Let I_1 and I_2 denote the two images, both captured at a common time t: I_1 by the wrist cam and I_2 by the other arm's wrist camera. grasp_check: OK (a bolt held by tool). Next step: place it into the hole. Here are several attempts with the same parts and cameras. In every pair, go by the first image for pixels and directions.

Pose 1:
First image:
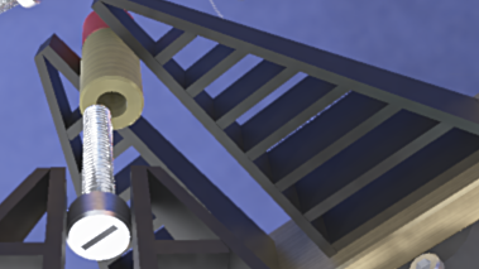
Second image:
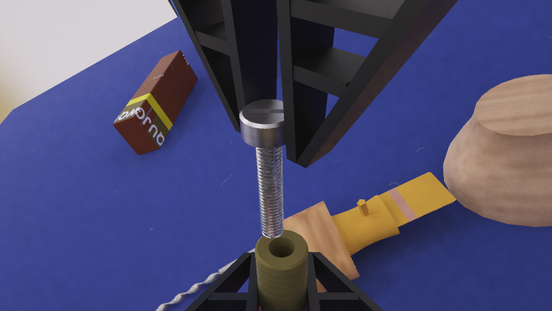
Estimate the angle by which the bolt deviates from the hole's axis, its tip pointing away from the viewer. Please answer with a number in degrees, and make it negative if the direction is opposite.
-1

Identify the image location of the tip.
(97, 115)

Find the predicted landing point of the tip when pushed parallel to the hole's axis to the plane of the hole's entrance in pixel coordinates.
(97, 104)

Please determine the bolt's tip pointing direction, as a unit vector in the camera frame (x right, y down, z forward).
[-0.02, -0.49, 0.87]

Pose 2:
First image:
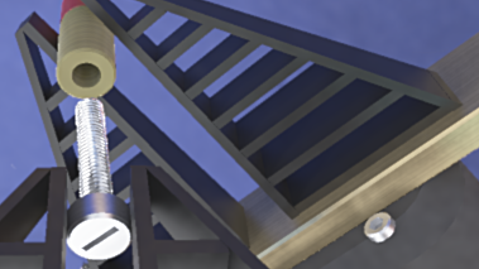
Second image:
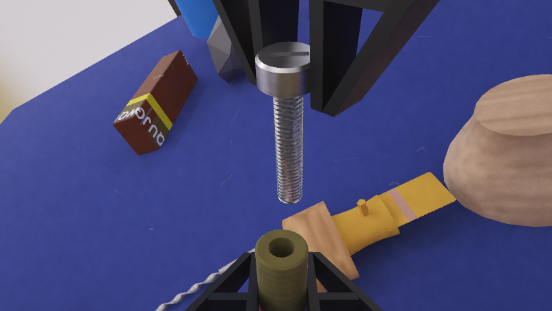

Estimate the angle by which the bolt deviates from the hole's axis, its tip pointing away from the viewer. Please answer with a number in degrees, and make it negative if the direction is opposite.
-4

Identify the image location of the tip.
(89, 107)

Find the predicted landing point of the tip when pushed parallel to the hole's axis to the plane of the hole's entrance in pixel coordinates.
(89, 66)

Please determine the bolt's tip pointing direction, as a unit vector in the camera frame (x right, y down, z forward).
[-0.07, -0.55, 0.83]

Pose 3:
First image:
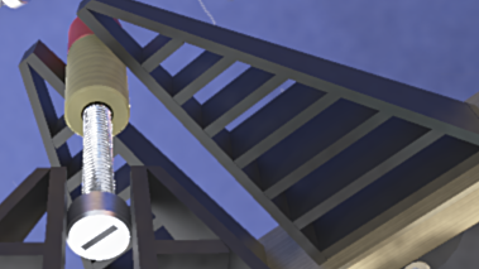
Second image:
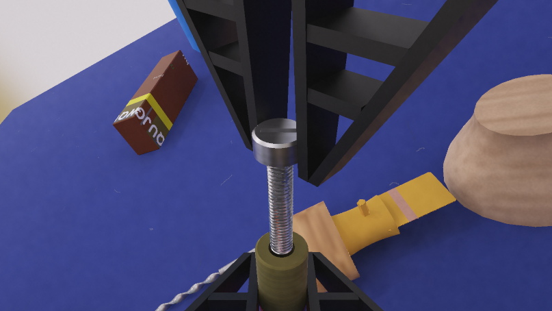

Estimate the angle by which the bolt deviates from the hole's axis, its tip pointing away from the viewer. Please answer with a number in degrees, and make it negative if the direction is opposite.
0

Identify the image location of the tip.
(97, 115)

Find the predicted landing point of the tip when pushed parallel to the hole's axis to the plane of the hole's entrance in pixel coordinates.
(97, 114)

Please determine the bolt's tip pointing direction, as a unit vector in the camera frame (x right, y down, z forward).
[-0.02, -0.49, 0.87]
